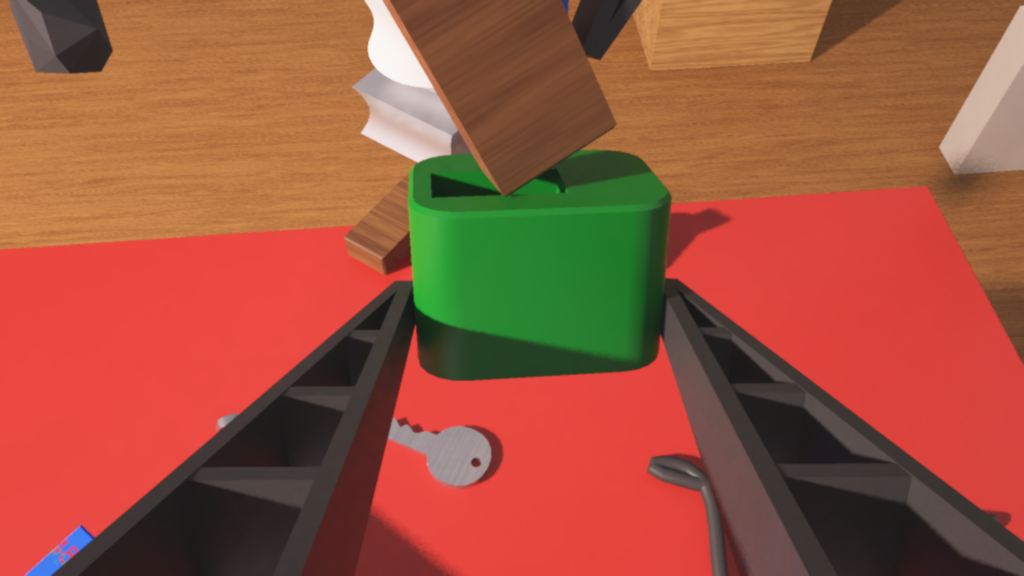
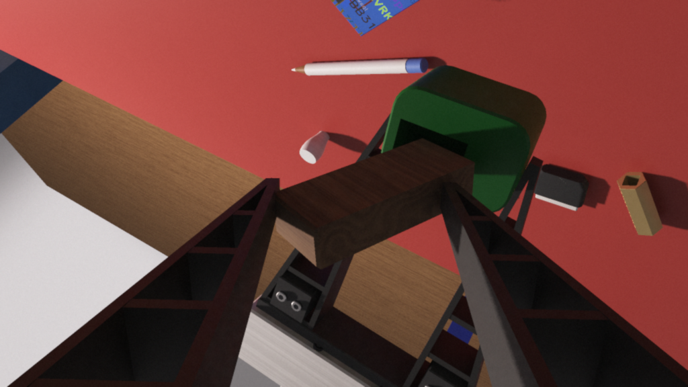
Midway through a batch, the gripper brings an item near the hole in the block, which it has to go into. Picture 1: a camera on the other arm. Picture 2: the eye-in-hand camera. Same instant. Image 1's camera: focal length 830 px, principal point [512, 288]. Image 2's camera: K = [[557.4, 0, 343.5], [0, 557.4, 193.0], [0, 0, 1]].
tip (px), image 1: [548, 151]
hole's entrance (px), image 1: [497, 182]
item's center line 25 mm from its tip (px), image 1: [482, 23]
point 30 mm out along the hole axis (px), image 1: [494, 1]
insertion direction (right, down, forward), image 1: [0.00, 0.90, 0.43]
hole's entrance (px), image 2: [428, 149]
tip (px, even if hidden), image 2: [448, 167]
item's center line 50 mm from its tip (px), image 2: [310, 223]
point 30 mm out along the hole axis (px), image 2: [392, 185]
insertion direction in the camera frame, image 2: [0.45, -0.40, 0.80]
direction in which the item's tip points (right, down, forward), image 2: [0.82, -0.32, 0.48]
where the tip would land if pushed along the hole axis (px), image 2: [453, 161]
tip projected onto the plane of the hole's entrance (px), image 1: [548, 181]
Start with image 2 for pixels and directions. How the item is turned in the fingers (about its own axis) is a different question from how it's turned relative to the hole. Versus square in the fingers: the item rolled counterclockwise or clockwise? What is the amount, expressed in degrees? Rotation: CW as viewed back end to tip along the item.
counterclockwise, 6 degrees
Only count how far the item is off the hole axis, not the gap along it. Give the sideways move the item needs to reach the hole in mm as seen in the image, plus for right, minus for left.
-8.6 mm
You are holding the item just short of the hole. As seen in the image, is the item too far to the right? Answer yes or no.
Yes
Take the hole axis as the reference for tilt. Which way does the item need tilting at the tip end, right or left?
Left
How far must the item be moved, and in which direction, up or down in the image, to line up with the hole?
2.4 mm up
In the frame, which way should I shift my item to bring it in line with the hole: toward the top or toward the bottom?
top
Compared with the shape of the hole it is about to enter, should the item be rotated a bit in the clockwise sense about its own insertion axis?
Yes
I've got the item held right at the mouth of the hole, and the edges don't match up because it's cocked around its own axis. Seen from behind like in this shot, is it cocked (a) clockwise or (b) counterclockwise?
b
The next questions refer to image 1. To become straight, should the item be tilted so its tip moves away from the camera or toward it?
It should be tilted so its tip moves toward the camera.
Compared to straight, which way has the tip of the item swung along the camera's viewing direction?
Away from the camera
